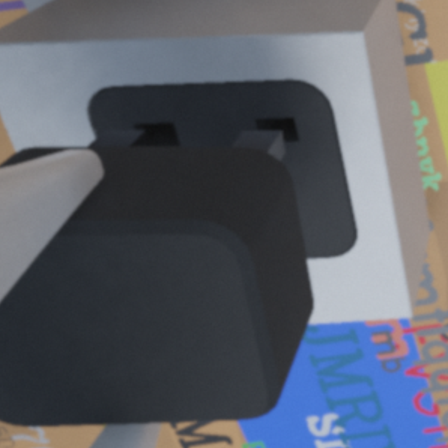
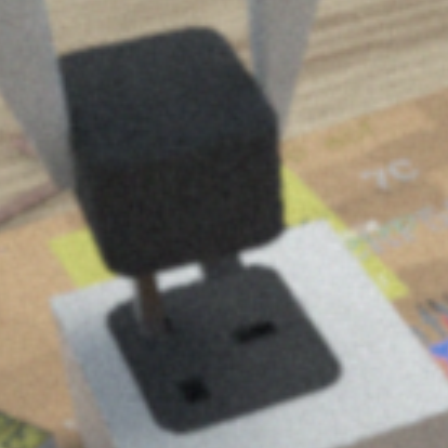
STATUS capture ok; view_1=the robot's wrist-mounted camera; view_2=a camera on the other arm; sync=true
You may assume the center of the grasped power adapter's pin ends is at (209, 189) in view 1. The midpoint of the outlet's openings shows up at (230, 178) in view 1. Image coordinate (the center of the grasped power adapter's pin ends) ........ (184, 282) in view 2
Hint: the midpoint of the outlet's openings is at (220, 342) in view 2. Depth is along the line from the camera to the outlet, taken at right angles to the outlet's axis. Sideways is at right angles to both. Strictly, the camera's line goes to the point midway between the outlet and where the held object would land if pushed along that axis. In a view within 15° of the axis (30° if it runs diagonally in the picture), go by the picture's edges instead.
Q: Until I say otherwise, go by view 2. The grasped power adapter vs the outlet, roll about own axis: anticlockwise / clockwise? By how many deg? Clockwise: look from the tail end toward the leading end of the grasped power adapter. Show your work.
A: Across its leading end, its midline runs from (127, 296) to (240, 267)
Matched to the outlet, that would run from (127, 298) to (239, 266)
So it's rolled about 3° clockwise
So: 3 degrees clockwise
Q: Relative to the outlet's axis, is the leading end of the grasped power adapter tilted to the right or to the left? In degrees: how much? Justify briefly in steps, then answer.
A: Leading end at (184, 282)
30 mm back along its center line: (166, 151)
If it were straight, that would be at (166, 151)
The difference has a component of 0.0 px to the left
At about 5.6 px/mm, that's 0.0 / 5.6 = 0.0 mm
Its tail end leans asin(0.0 / 30) = 0° that way
So: 0 degrees
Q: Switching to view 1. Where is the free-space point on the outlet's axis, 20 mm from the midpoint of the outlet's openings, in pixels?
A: (196, 227)
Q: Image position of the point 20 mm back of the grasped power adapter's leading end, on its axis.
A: (168, 247)
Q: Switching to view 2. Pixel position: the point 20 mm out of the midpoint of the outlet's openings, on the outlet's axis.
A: (211, 264)
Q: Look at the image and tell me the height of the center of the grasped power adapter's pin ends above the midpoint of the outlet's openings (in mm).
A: 15.8
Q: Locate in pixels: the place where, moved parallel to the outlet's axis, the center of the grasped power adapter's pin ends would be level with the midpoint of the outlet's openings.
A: (192, 343)
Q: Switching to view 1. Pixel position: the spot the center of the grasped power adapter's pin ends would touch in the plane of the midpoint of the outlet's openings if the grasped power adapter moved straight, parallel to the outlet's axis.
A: (236, 153)
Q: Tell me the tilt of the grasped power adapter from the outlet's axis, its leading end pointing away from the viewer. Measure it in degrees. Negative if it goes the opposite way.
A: 0
